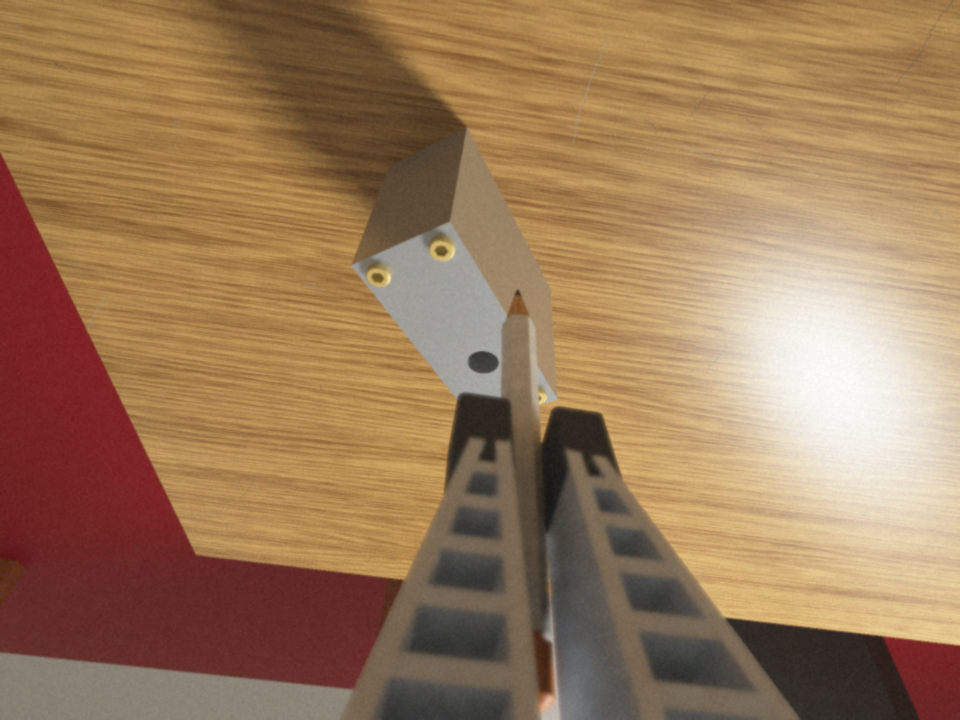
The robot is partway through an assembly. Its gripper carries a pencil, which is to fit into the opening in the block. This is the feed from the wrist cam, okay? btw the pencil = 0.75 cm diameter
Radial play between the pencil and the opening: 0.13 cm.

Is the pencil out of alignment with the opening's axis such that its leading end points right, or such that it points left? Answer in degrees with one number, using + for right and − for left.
-1

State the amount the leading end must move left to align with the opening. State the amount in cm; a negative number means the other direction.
+0.86

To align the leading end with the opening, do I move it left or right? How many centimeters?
0.86 cm left

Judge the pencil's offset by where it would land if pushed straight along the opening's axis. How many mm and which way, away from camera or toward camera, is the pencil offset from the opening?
41.7 mm toward the camera.

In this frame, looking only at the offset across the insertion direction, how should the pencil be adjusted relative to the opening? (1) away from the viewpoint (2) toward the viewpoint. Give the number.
1
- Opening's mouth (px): [483, 362]
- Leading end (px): [517, 290]
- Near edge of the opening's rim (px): [483, 351]
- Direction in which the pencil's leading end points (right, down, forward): [0.04, -0.71, 0.70]
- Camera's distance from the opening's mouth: 17.1 cm
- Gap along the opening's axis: 1.71 cm
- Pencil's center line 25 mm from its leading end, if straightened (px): [517, 364]
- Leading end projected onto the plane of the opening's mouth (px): [517, 250]
